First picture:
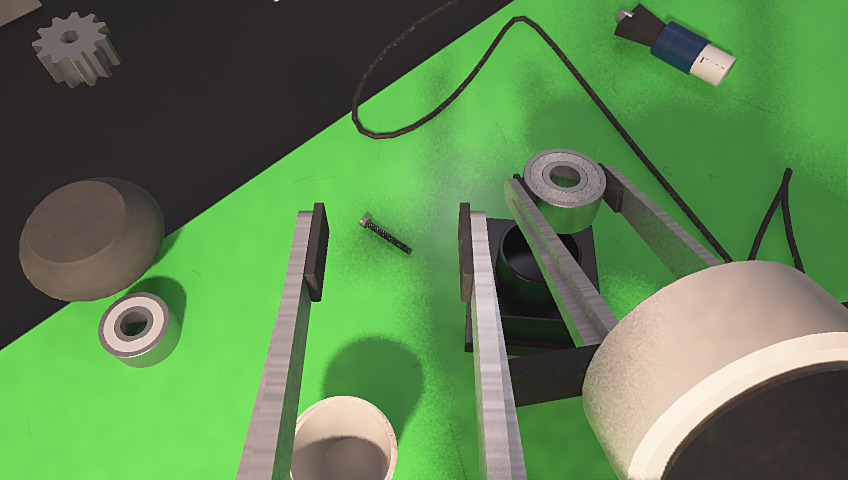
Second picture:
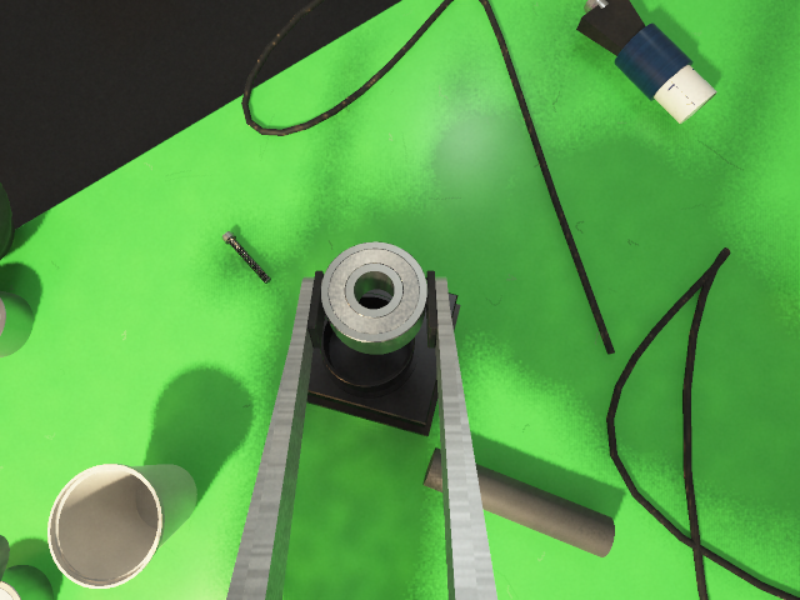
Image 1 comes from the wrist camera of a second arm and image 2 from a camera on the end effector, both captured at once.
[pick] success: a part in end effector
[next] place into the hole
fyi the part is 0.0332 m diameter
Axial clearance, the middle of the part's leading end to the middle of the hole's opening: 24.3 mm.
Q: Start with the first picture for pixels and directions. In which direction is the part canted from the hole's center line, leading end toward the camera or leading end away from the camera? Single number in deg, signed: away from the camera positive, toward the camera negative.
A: -1
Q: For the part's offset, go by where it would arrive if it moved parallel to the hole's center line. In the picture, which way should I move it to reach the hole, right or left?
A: left
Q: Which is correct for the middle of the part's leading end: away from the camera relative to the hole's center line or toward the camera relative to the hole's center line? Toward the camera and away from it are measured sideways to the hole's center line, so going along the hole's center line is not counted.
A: Away
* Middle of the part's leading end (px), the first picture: [557, 203]
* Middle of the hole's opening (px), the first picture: [540, 249]
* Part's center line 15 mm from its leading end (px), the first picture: [564, 178]
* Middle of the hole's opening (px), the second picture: [366, 338]
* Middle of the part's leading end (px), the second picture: [376, 306]
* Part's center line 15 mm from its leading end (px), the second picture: [374, 291]
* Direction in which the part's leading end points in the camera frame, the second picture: [0.00, 0.33, 0.94]
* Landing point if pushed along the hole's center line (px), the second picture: [379, 325]
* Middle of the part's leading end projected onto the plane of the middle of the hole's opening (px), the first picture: [547, 238]
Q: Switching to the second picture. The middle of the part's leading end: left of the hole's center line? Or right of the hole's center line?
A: Right
